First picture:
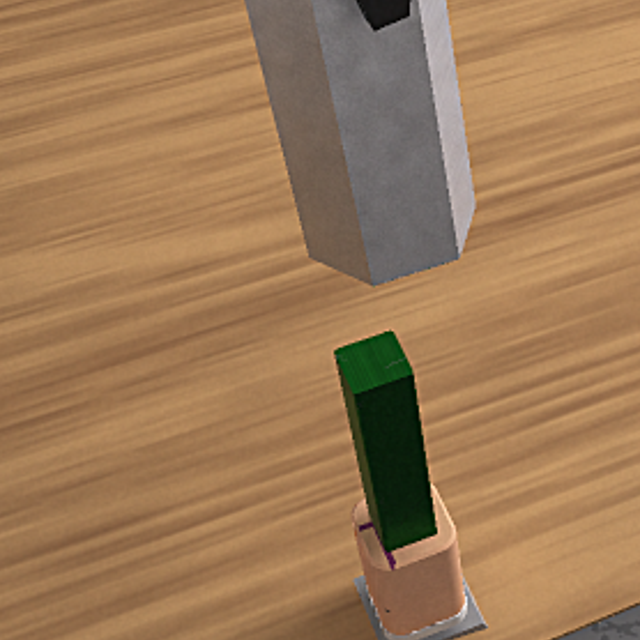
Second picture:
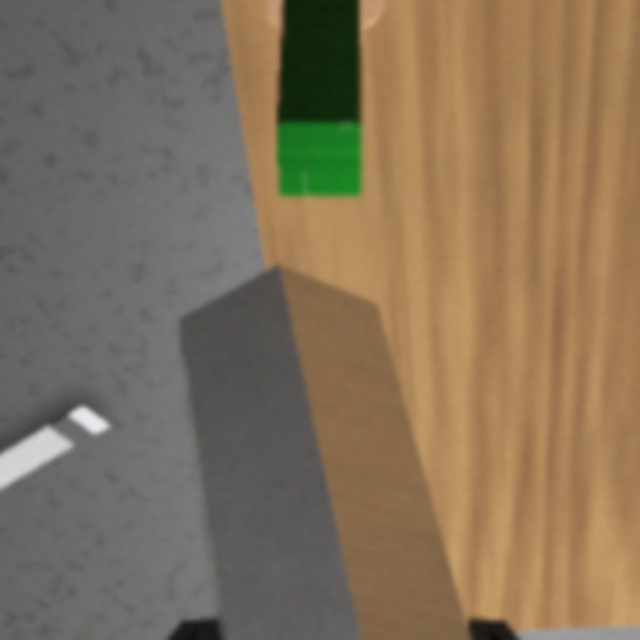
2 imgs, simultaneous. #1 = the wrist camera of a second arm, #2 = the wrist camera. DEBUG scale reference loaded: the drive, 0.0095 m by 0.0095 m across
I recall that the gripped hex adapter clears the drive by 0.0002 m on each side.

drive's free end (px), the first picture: [373, 361]
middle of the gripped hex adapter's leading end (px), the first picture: [393, 233]
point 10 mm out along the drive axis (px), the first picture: [364, 315]
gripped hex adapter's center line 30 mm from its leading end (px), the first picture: [351, 21]
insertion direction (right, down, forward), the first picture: [0.08, 0.62, 0.78]
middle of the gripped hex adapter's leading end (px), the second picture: [278, 354]
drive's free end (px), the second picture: [319, 161]
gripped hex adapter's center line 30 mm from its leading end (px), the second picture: [322, 568]
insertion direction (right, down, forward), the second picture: [0.00, -0.75, 0.66]
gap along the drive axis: 27.3 mm
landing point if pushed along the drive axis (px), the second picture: [285, 198]
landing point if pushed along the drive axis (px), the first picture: [413, 369]
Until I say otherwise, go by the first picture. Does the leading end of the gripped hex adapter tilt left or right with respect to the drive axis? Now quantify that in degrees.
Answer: right, 2 deg
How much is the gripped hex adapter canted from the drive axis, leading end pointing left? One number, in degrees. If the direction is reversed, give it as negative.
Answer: -2
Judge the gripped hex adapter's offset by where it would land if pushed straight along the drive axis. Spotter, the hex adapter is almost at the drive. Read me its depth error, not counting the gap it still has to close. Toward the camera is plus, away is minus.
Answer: +2.8 mm
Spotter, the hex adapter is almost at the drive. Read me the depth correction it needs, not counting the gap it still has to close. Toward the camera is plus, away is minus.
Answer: -2.8 mm
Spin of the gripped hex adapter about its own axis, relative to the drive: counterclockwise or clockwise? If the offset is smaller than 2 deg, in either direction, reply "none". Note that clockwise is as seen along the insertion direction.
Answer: clockwise
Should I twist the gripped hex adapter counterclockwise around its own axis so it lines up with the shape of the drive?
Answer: yes
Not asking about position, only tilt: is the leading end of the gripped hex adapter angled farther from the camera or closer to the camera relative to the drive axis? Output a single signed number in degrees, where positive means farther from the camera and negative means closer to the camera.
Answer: -9
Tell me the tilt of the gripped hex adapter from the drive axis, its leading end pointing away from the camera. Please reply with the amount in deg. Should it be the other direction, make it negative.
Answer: -9
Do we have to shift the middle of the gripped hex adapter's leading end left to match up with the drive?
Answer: yes
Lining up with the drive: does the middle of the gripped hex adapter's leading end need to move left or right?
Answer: left
